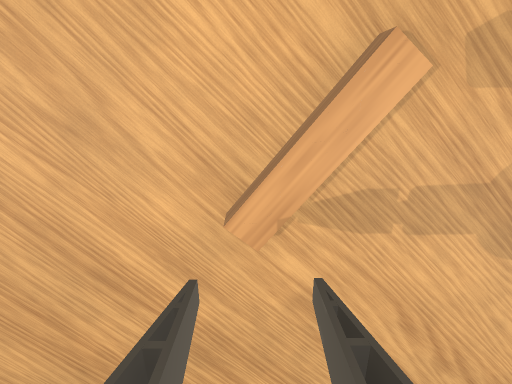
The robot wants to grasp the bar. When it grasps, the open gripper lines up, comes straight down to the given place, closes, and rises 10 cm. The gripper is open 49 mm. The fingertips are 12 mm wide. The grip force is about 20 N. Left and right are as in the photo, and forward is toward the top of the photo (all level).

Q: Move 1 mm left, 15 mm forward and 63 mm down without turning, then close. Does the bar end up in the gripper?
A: No

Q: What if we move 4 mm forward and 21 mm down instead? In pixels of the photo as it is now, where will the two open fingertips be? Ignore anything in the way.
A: (205, 256) and (305, 254)

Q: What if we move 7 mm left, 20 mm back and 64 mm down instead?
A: (207, 250) and (281, 249)
